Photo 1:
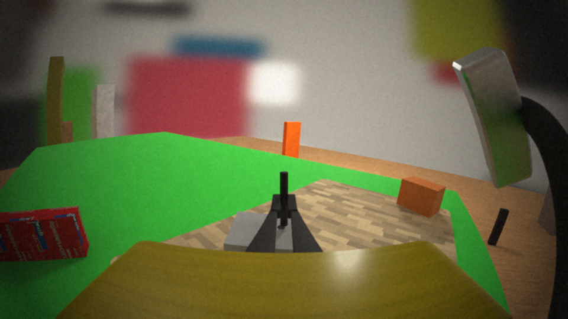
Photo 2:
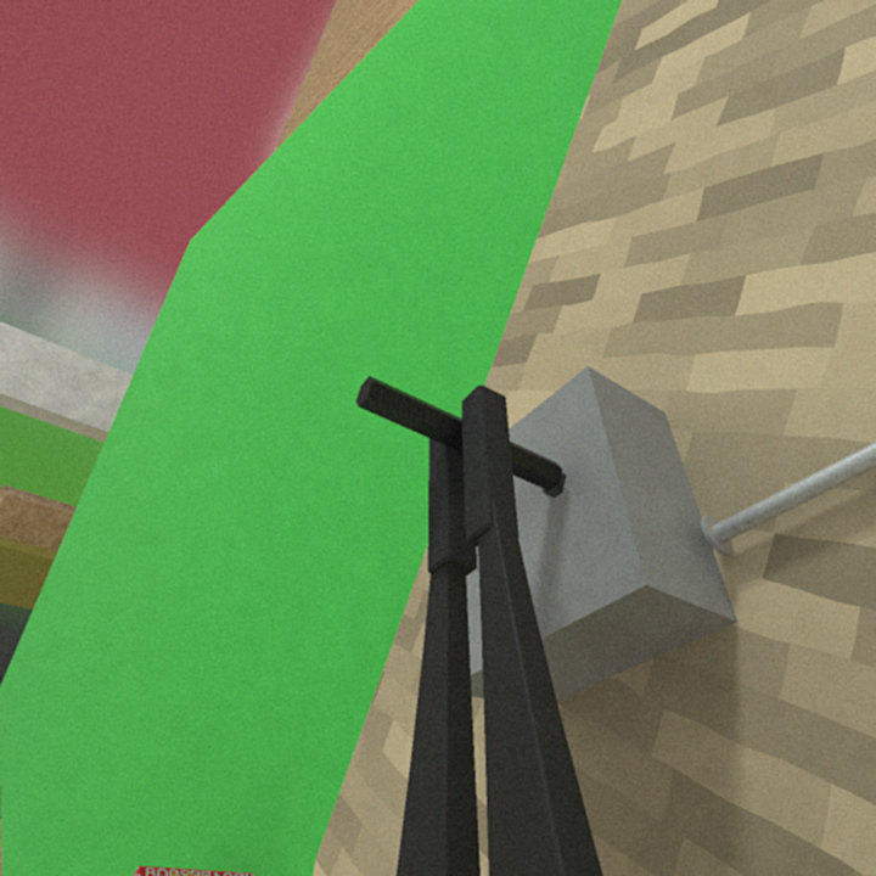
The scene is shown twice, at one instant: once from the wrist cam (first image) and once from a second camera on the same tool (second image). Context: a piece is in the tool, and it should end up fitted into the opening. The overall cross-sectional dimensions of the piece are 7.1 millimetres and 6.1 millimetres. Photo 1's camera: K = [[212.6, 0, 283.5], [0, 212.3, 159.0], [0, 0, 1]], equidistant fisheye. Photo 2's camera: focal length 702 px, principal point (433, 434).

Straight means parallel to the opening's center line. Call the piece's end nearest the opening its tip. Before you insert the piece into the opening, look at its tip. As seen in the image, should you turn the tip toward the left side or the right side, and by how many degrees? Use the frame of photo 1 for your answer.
The left side, 4 degrees
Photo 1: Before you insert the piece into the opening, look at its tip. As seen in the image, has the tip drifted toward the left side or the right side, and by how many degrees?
The right side, 4 degrees
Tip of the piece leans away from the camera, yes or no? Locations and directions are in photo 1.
No
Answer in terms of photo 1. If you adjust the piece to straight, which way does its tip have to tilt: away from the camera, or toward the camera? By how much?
Away from the camera, 3 degrees
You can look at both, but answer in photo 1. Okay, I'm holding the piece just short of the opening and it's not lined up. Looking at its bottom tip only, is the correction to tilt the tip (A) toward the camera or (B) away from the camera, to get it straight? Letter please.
B
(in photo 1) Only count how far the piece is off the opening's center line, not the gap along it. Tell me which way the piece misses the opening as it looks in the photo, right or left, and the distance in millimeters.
Right, 2.5 millimeters
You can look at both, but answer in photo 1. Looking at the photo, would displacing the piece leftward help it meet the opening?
Yes
